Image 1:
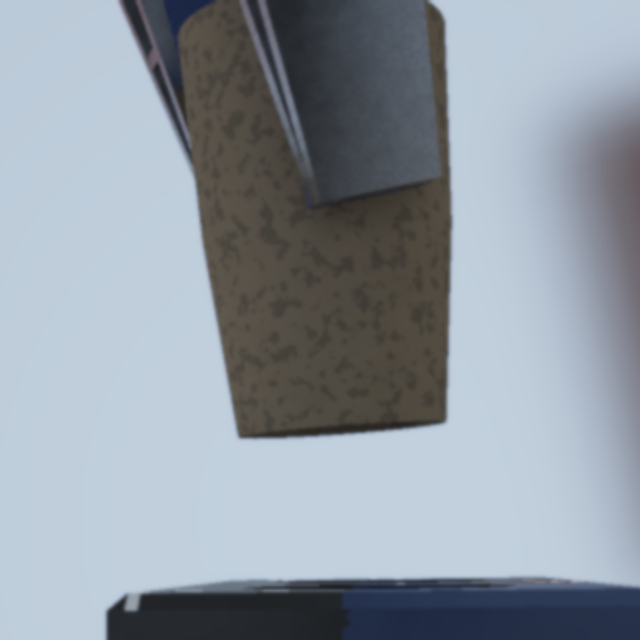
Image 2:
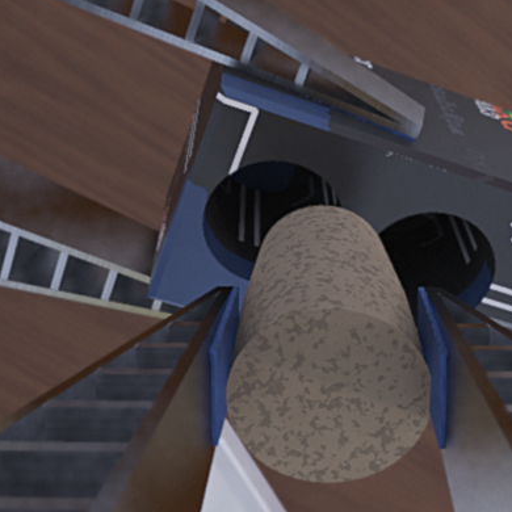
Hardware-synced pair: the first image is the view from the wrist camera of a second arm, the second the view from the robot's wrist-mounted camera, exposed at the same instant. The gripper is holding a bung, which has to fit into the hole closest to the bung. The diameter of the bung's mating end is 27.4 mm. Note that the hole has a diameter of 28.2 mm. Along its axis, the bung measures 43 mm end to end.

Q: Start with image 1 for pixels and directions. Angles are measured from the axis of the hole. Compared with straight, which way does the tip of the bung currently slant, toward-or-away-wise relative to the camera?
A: Away from the camera
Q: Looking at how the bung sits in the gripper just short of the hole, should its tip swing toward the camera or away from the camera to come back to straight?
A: Its tip should swing 3° toward the camera.
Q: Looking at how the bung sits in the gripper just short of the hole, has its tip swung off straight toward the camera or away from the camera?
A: Its tip has swung 3° away from the camera.
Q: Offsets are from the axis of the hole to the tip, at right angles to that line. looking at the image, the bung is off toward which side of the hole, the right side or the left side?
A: the left side
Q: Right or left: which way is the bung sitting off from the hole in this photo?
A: left
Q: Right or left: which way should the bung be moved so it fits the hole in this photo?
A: right
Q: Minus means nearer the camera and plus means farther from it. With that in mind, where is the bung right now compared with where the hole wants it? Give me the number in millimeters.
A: +7.8 mm
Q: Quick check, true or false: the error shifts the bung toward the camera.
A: False
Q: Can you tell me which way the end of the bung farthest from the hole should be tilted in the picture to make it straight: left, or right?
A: Right
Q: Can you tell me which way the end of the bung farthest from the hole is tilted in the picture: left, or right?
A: Left
